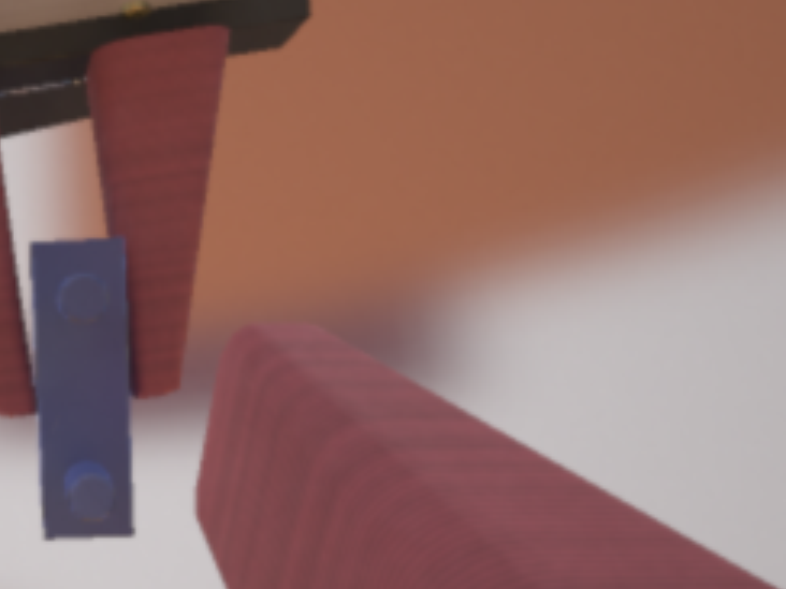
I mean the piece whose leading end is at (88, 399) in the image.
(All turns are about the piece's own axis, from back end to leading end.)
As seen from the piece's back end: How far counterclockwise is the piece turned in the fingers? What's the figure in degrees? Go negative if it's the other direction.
+5

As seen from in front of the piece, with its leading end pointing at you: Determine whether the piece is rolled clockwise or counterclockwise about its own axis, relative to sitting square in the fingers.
Clockwise

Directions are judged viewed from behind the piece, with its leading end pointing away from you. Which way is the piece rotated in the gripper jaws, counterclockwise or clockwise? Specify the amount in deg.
Counterclockwise, 5°

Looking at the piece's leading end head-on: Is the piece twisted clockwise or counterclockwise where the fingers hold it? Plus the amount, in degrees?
Clockwise, 5°
